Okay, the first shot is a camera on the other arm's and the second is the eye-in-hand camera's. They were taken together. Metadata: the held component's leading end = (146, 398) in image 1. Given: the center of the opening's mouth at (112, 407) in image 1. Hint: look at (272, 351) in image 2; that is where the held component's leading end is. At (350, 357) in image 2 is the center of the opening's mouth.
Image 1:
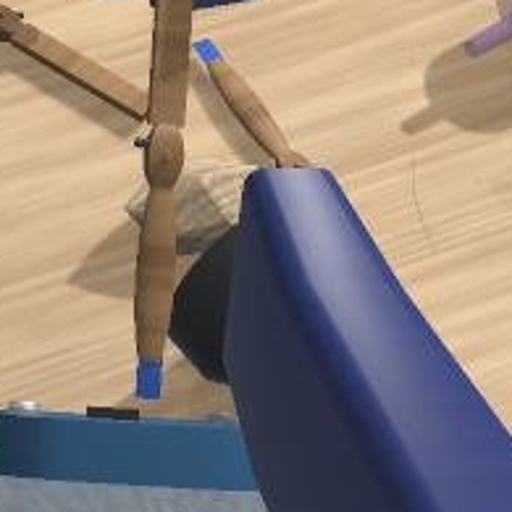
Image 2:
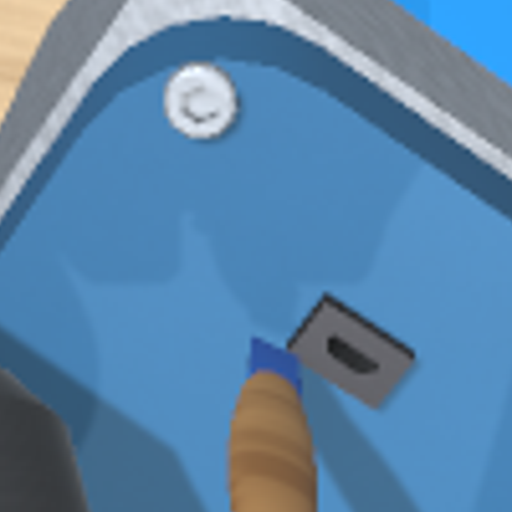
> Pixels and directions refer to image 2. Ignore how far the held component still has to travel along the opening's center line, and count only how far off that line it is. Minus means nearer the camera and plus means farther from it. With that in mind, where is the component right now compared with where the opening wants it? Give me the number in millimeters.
-1.4 mm

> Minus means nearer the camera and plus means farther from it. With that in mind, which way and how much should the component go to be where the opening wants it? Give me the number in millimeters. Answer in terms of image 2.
+1.4 mm

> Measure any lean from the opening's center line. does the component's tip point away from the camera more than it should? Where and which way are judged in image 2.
yes

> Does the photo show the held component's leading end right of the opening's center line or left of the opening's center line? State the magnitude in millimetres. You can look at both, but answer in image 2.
Left, 5.8 mm

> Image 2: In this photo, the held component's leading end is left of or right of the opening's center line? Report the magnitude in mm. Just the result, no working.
Left, 5.8 mm
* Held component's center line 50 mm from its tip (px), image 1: (167, 92)
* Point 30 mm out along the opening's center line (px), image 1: (122, 222)
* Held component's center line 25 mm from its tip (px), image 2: (272, 502)
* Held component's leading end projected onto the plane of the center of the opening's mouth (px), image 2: (272, 341)
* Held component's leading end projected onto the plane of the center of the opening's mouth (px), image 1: (146, 409)

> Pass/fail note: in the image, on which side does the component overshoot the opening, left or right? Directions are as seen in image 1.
Right

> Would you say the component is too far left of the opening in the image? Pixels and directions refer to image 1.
No
